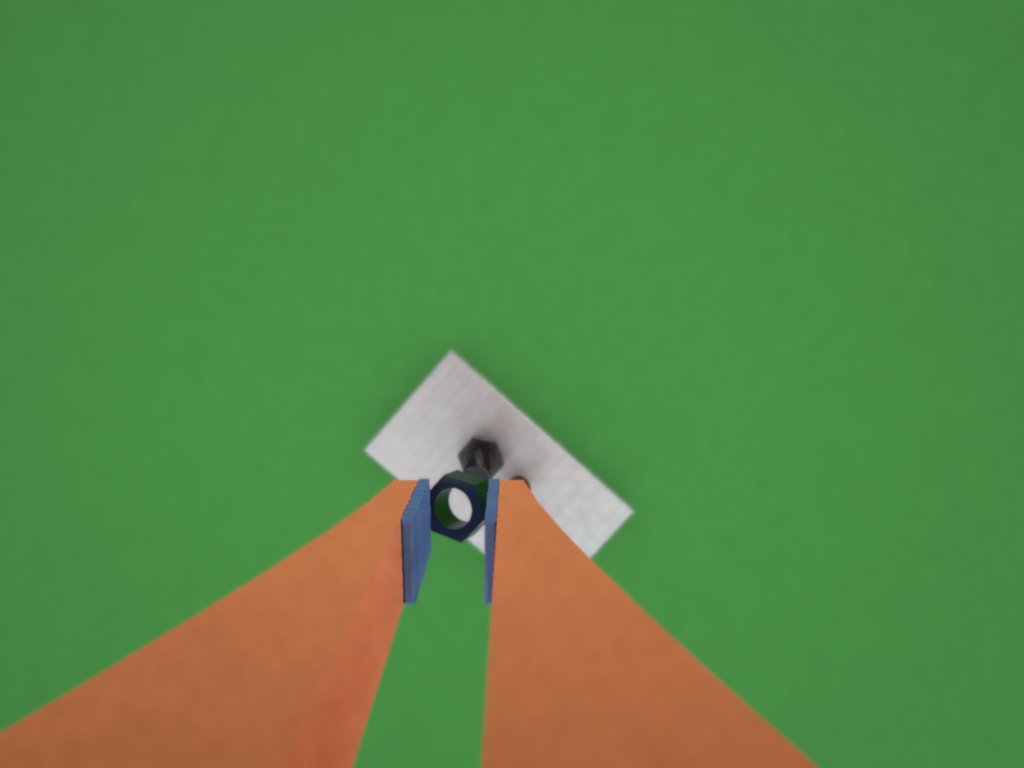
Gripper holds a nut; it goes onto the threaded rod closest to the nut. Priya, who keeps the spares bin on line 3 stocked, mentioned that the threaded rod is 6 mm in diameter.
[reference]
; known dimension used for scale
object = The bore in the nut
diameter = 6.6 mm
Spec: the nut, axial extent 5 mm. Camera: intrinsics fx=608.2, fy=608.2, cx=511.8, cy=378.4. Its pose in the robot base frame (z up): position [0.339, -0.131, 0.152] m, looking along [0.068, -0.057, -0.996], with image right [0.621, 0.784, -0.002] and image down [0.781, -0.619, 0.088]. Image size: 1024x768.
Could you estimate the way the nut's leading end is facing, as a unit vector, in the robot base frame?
[0.27, 0.25, -0.93]

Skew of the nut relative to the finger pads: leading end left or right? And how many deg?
right, 21°

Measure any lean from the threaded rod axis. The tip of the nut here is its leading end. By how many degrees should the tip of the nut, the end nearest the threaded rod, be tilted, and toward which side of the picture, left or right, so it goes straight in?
21° to the left

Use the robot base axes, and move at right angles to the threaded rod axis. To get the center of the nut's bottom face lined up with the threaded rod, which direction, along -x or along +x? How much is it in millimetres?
+x, 2 mm

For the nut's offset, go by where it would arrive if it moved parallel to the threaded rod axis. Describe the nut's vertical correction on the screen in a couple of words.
Move it down

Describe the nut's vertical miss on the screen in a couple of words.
Too far up

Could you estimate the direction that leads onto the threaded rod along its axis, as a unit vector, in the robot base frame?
[0.00, 0.00, -1.00]

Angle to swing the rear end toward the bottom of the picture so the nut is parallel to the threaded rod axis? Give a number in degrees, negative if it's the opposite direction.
3

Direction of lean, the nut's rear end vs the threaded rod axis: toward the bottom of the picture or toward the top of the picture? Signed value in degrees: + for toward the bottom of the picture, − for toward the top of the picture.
-3

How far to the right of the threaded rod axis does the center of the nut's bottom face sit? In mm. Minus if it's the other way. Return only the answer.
0

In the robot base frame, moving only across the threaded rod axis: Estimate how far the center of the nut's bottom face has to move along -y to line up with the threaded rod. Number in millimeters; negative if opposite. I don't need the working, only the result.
1

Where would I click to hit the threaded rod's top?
(475, 480)

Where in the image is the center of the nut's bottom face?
(466, 501)

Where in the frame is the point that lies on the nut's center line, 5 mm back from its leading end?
(452, 508)

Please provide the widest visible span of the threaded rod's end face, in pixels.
29 px

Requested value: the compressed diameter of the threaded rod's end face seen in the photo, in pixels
28 px

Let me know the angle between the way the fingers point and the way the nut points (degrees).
23°

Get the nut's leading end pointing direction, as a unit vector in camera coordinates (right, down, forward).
[0.37, -0.03, 0.93]

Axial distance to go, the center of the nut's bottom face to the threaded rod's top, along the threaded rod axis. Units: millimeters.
Can't tell exactly from nearly end-on: probably 10 to 24 mm. A side view would settle it.

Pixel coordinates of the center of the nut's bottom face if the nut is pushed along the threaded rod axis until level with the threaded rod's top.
(474, 471)

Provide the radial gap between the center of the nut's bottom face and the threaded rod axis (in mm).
2 mm
